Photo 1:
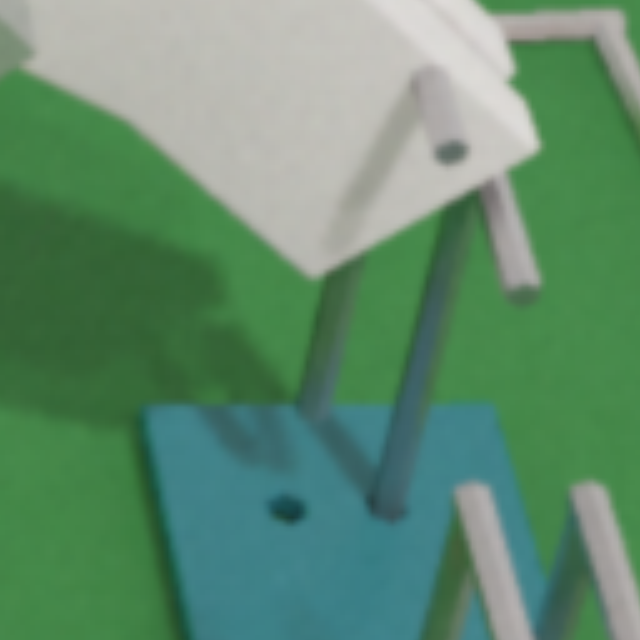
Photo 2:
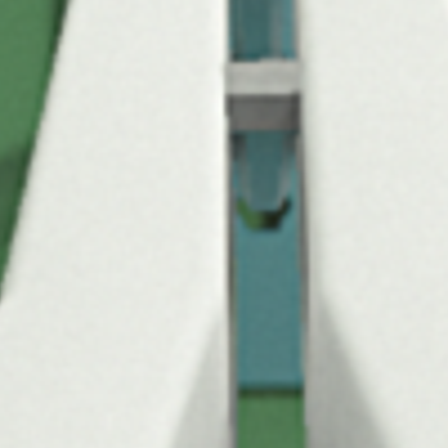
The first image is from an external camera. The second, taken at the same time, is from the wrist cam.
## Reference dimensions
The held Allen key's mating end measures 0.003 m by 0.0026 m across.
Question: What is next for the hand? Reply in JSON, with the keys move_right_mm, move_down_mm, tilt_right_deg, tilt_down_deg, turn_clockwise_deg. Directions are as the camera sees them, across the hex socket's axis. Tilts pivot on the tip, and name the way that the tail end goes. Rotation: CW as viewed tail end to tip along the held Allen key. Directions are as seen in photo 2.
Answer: {"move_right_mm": -0.2, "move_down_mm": 0.2, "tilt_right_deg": 0, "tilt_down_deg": 0, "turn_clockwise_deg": 0}
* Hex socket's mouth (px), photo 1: (287, 506)
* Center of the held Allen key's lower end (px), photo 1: (311, 411)
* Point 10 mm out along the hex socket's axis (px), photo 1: (305, 429)
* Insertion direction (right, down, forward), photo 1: [-0.05, 0.78, 0.62]
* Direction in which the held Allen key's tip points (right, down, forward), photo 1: [-0.05, 0.78, 0.62]
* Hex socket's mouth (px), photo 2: (262, 205)
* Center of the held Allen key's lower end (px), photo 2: (264, 188)
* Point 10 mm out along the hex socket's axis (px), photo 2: (261, 194)
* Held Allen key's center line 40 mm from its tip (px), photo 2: (263, 118)
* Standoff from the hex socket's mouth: 12.4 mm
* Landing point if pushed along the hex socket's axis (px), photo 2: (264, 202)
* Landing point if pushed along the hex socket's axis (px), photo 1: (289, 508)
